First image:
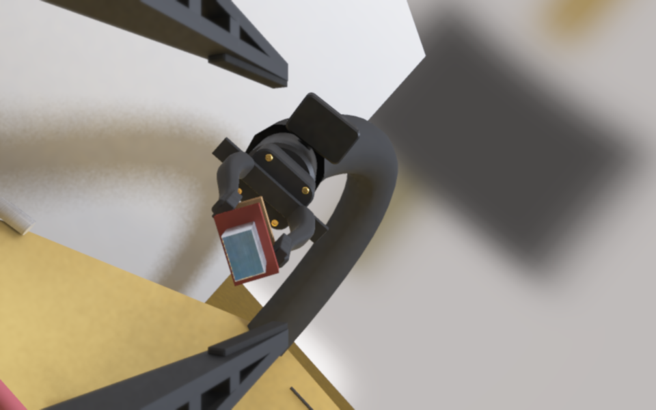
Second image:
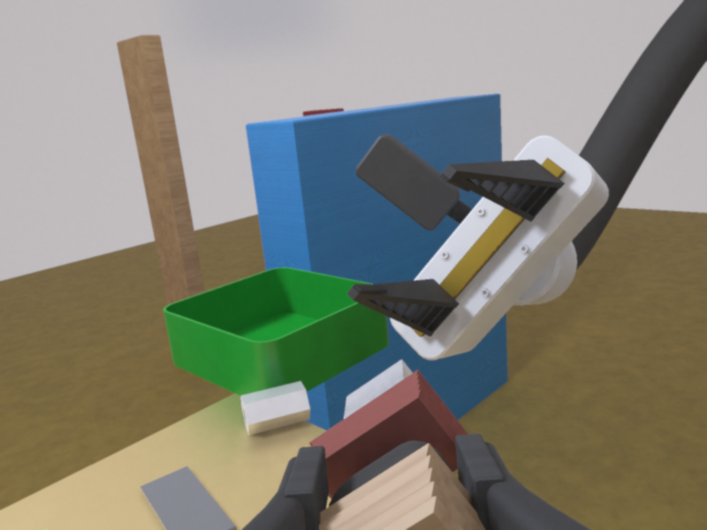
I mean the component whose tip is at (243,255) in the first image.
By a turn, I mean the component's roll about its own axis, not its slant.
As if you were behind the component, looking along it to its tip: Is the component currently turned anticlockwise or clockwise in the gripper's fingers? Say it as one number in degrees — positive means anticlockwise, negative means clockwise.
32
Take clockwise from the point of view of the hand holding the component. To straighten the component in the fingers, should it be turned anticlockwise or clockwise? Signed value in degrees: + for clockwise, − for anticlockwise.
32
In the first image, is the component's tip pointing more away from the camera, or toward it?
toward
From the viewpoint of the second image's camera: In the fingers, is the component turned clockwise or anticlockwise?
anticlockwise
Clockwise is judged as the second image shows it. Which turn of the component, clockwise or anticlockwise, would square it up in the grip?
clockwise
